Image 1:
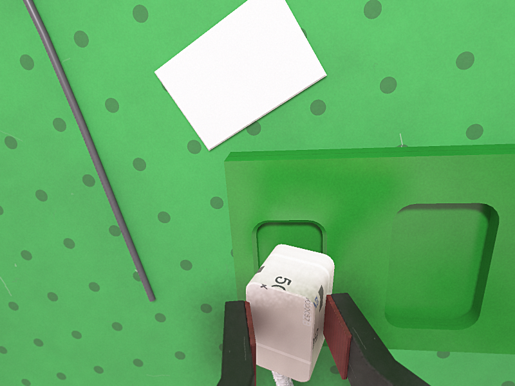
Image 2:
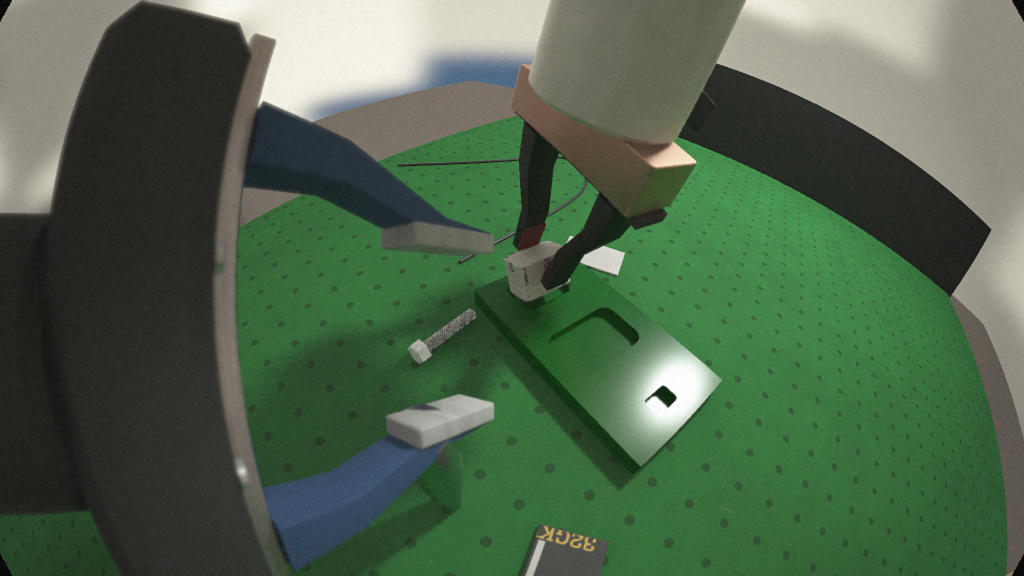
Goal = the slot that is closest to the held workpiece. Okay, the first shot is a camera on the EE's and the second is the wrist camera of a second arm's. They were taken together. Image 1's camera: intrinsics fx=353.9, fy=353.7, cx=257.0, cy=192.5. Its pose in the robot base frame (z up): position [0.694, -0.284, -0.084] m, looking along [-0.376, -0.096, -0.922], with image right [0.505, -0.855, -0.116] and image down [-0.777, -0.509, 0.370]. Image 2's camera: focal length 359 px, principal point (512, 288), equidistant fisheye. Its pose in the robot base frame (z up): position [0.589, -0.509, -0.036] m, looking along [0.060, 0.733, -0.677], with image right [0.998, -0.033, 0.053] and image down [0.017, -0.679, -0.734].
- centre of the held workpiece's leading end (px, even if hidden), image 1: (301, 289)
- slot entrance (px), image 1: (289, 268)
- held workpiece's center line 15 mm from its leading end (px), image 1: (288, 315)
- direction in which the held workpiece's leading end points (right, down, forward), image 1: [0.42, -0.39, 0.82]
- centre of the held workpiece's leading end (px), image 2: (540, 285)
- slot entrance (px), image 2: (539, 287)
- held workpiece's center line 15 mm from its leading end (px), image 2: (537, 266)
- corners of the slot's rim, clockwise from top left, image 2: (505, 287), (549, 267), (572, 287), (528, 310)
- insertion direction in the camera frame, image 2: [-0.05, 0.73, 0.68]
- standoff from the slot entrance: 7 mm
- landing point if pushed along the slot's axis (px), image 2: (539, 293)
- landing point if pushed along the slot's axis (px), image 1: (301, 278)

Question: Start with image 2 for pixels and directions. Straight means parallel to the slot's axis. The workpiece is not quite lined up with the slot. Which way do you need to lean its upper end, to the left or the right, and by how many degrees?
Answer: To the right, 15°

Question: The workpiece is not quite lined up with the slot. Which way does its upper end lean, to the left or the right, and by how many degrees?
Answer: To the left, 15°

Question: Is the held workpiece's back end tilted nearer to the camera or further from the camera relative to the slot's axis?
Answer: further

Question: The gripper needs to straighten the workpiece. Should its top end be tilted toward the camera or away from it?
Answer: toward

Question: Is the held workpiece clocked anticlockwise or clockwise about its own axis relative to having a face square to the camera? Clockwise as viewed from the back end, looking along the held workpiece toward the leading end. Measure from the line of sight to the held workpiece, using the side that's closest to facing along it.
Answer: anticlockwise

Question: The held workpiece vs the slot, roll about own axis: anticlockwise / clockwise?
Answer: clockwise

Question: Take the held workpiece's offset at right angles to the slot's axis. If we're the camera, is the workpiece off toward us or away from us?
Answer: toward us

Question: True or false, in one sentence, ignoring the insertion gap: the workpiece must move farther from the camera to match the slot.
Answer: True, it must move farther from the camera.

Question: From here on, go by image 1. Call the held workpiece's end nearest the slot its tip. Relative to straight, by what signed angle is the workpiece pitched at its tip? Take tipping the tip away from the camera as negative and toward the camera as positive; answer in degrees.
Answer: +3°

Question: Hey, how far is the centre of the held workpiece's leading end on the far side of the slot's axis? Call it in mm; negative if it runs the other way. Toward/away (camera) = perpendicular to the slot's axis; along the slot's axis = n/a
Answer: 4

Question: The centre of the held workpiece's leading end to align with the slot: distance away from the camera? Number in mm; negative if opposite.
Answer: -4
